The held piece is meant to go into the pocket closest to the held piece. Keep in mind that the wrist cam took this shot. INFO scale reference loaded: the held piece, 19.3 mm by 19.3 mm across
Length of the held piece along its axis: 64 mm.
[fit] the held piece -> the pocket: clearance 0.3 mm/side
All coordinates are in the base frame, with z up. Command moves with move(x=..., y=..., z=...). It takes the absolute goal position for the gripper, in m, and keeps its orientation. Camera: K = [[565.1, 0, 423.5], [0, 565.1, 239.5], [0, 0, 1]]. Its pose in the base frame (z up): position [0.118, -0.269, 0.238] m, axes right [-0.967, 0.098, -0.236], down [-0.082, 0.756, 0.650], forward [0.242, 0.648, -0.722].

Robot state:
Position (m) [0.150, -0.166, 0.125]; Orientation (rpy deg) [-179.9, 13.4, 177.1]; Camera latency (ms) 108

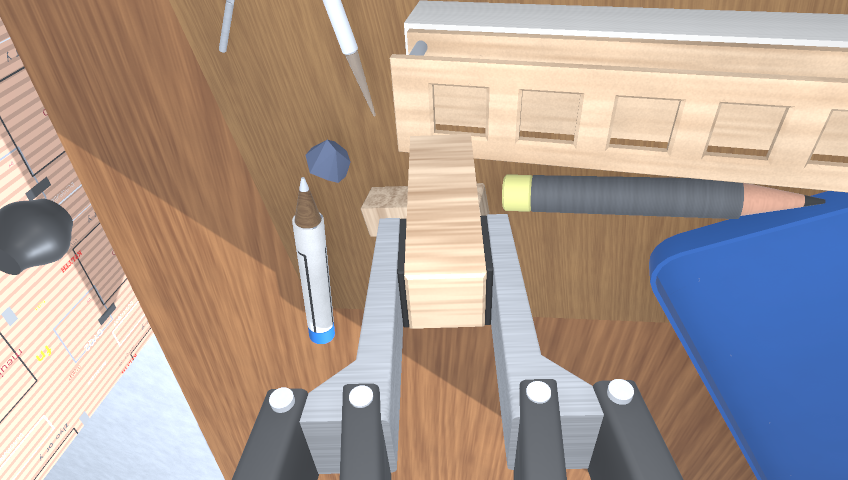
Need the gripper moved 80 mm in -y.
move(x=0.150, y=-0.246, z=0.125)
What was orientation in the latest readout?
[-179.9, 13.4, 177.1]
